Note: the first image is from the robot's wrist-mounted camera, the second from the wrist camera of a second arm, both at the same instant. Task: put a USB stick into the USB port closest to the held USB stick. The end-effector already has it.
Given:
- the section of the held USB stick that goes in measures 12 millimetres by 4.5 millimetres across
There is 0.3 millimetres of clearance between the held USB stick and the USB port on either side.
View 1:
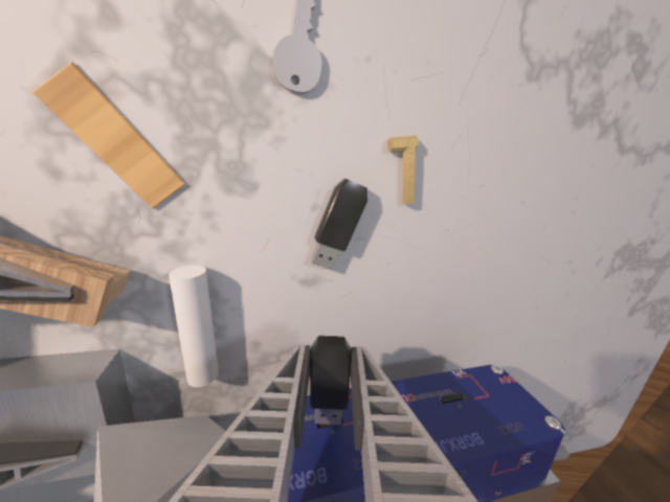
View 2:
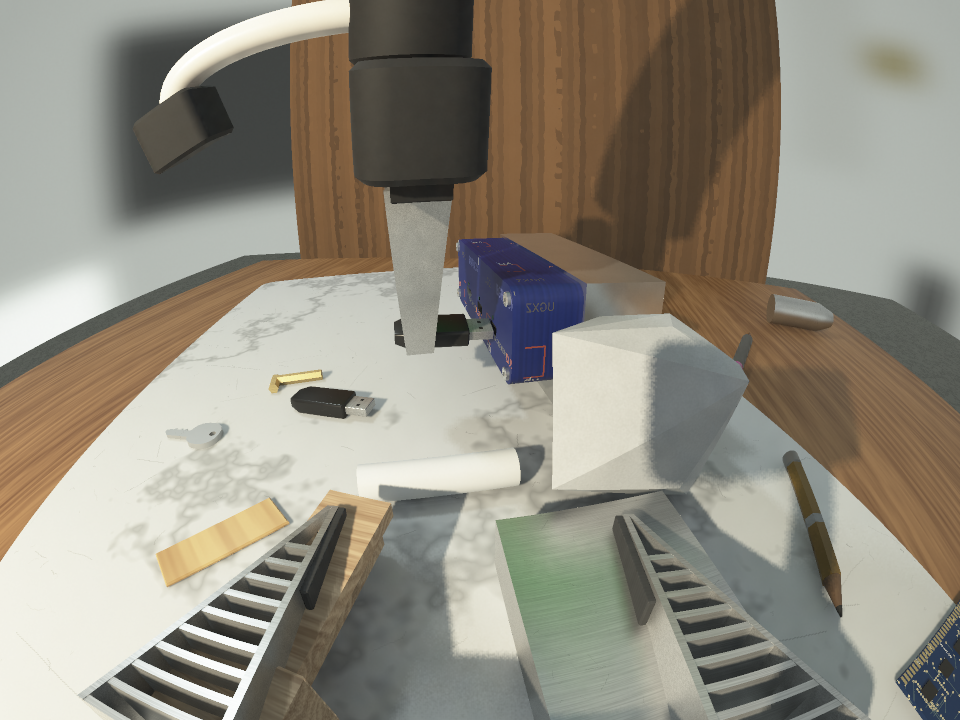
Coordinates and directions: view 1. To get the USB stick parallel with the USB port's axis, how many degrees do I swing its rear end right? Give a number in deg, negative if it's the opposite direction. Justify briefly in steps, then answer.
Tip at [328, 419]
30 mm back along its center line: [330, 370]
If it were straight, that would be at [329, 368]
The difference has a component of 0.6 px right
At about 2.31 px/mm, that's 0.6 / 2.31 = 0.3 mm
Its rear end leans asin(0.3 / 30) = 1° that way, so its tip points left
Answer: -1
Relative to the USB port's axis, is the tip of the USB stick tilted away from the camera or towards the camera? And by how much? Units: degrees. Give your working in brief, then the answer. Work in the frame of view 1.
If it were straight, the USB stick would be seen about 38° from end-on
It's seen about 36° from end-on
Its rear end leans 38 - 36 = 2° towards the camera, so its tip points away from the camera
Answer: away, 2 degrees
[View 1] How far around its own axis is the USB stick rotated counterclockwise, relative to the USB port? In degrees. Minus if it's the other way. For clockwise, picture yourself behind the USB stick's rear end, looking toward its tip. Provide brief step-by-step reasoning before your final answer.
Across its tip, its midline runs from [315, 419] to [340, 420]
Matched to the USB port, that would run from [315, 422] to [340, 417]
So it's rolled about 14° clockwise
Answer: -14
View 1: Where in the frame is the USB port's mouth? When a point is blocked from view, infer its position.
[329, 421]
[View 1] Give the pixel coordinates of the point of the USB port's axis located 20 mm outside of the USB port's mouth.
[330, 388]
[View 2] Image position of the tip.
[491, 328]
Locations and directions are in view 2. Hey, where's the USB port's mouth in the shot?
[493, 327]
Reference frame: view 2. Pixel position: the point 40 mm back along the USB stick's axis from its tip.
[407, 332]
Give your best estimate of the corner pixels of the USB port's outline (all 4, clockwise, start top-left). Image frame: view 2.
[490, 318], [496, 327], [496, 337], [490, 328]
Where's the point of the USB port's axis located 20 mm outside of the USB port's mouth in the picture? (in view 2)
[452, 331]
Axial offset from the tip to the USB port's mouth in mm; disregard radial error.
1.2 mm
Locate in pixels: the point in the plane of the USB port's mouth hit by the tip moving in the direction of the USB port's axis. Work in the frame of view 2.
[493, 328]
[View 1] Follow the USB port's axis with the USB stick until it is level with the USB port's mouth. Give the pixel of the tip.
[328, 421]
